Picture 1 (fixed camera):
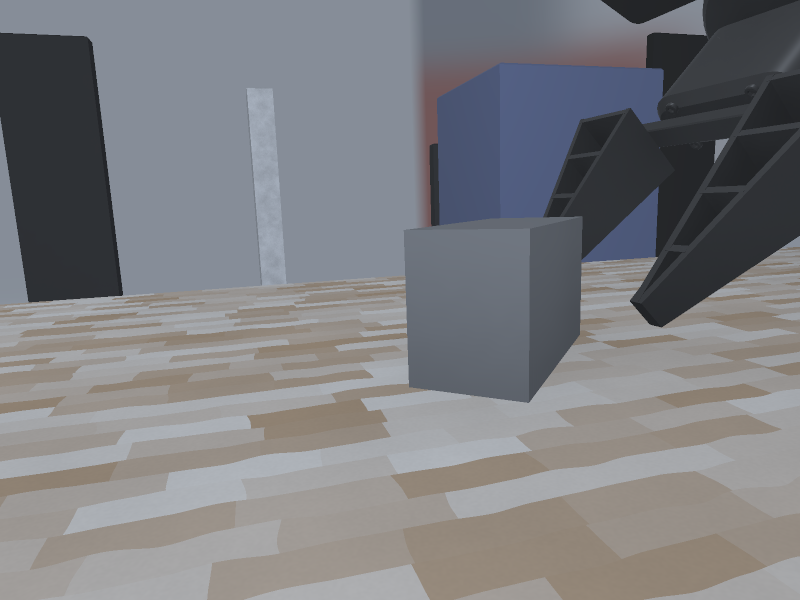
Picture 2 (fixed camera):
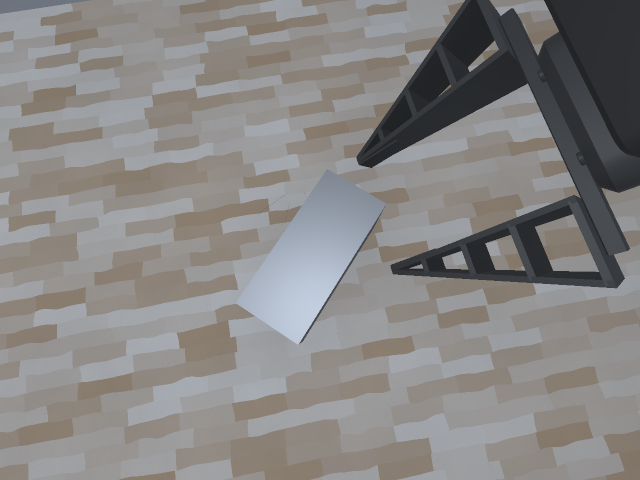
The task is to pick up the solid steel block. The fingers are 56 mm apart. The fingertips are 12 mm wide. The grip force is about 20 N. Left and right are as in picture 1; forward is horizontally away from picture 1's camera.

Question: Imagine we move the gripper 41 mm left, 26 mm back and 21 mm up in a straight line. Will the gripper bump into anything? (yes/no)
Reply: yes
